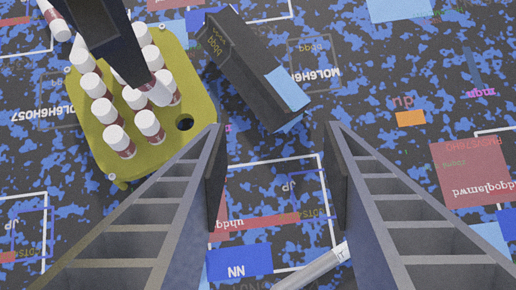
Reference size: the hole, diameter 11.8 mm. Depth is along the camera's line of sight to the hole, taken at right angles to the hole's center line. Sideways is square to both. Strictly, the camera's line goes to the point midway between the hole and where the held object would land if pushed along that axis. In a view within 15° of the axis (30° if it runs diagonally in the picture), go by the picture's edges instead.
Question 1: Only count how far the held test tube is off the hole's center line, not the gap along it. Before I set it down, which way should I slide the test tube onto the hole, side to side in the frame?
Right
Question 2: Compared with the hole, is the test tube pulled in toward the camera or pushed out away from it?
Pushed out
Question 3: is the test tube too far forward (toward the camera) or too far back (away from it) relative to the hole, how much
too far back, 4.7 mm
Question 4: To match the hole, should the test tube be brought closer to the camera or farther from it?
Closer
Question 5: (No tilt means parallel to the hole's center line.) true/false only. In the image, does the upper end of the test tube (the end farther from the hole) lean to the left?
true
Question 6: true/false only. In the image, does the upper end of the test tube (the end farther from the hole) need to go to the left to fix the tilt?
false
